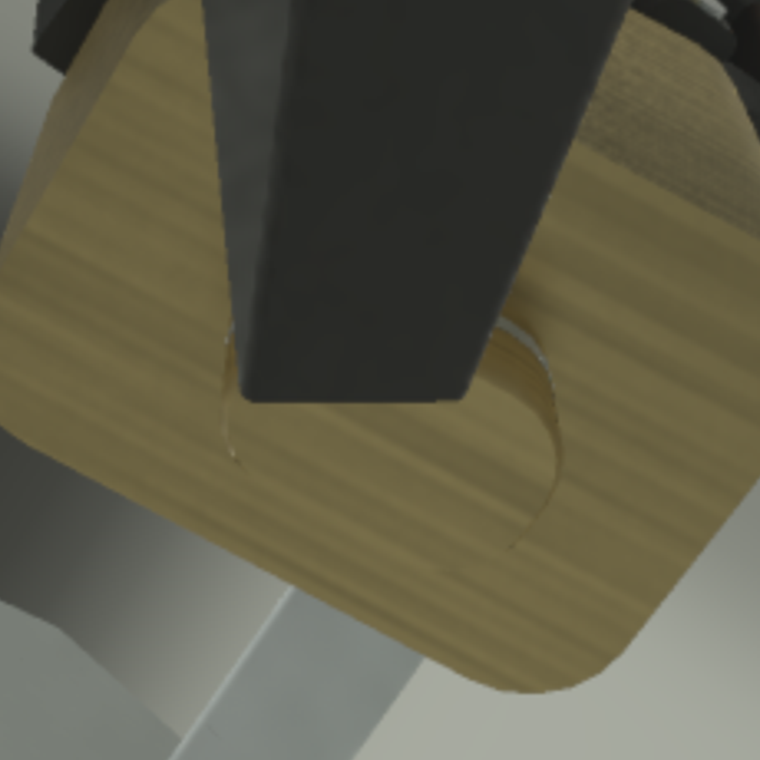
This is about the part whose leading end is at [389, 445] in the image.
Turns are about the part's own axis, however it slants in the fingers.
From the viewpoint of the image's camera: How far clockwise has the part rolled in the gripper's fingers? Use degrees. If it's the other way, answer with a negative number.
-7
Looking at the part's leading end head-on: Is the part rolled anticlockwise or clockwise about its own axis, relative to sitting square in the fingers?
anticlockwise
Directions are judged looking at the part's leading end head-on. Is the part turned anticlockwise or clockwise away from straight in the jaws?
anticlockwise
